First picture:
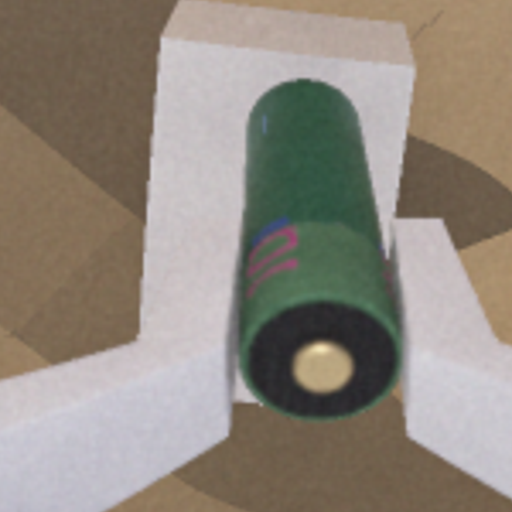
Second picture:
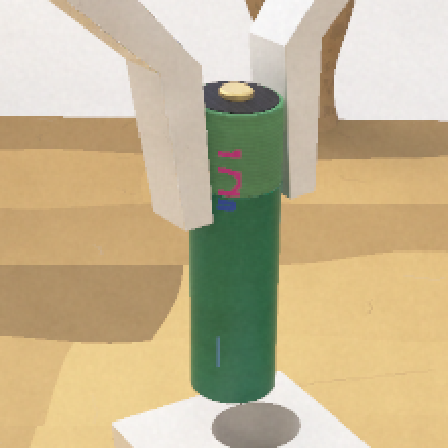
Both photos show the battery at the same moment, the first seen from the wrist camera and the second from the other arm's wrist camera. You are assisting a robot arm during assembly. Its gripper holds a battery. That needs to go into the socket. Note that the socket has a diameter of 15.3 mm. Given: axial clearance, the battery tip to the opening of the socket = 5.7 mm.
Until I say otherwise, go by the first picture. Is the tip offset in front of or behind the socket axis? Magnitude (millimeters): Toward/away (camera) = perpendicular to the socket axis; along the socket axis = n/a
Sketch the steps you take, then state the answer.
The first picture: tip at (303, 129), socket at (305, 157)
The second picture: tip at (233, 382), socket at (256, 426)
Let g be the gap along the axis, d the offset away from the first picture's camera, and s the offset to the right in the first picture
s ≈ -0.4 mm
In the first picture it looks -3.5 mm out along the axis: 0.38 g + 0.93 d = -3.5
In the second picture it looks 7.5 mm out along the axis: 0.84 g - 0.46 d + 0.28 s = 7.5
Solving: g = 5.7 mm, d = -6.1 mm
=> in front, 6.1 mm

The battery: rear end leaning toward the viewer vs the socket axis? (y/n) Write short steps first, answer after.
If it were straight, the battery would be seen about 21° from end-on
It's seen about 24° from end-on
Its rear end leans 24 - 21 = 3° away from the viewer, so its tip points toward the viewer
=> no

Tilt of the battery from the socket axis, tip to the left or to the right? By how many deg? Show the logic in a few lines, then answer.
Tip at (303, 129)
50 mm back along its center line: (322, 362)
If it were straight, that would be at (297, 334)
The difference has a component of 25.7 px to the right
At about 11.85 px/mm, that's 25.7 / 11.85 = 2.2 mm
Its rear end leans asin(2.2 / 50) = 3° that way, so its tip points to the left
=> left, 3 degrees
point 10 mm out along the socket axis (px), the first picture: (304, 187)
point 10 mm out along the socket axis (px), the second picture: (253, 375)
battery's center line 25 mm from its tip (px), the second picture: (234, 249)
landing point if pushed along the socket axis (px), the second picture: (235, 411)
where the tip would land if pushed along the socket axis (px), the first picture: (304, 114)

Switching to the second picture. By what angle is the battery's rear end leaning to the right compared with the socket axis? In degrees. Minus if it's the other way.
4

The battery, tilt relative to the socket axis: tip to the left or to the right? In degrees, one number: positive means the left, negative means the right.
4

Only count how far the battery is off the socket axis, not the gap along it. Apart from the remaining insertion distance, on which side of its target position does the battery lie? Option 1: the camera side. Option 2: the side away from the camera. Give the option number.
2

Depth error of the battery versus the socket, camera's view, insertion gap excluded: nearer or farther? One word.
farther
